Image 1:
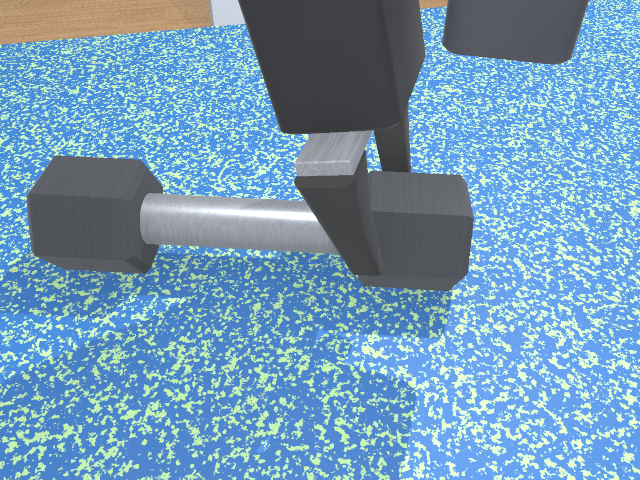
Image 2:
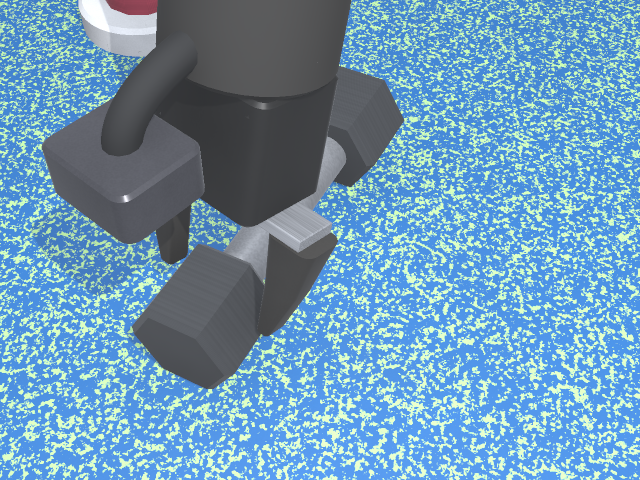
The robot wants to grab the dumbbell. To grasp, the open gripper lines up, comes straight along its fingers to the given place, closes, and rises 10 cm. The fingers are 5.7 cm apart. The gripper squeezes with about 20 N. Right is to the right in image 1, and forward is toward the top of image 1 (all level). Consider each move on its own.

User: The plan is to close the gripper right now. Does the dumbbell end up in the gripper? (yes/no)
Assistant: no

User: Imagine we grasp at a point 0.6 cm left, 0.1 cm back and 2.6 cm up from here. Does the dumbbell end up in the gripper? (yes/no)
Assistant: no
